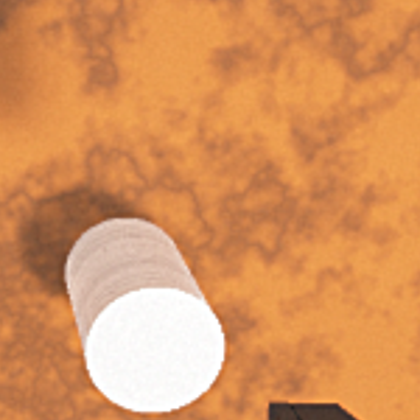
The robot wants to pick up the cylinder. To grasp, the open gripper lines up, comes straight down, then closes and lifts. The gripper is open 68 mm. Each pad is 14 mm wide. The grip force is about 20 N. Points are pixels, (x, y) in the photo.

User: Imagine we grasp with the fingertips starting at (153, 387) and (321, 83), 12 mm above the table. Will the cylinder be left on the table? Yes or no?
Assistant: Yes
